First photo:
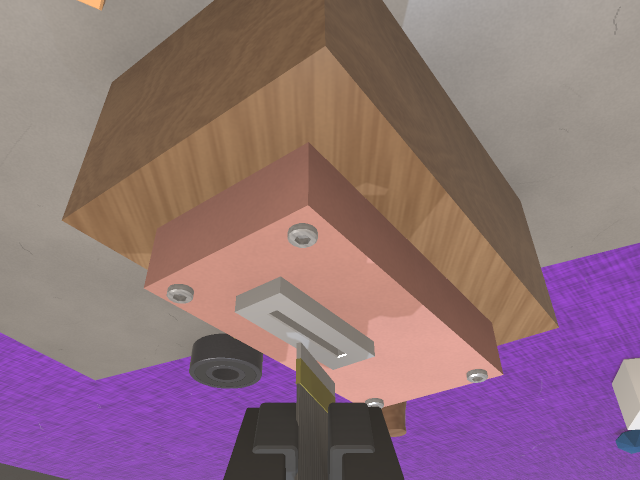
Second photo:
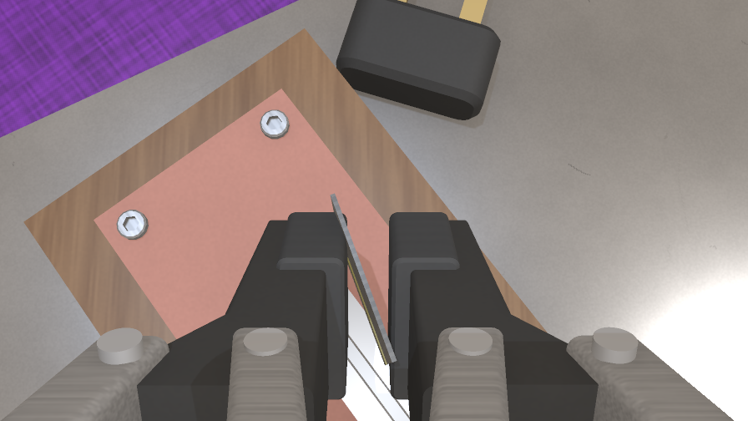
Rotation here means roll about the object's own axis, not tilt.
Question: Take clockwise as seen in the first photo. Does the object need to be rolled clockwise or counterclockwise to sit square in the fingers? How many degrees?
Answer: Clockwise, 20.3 degrees
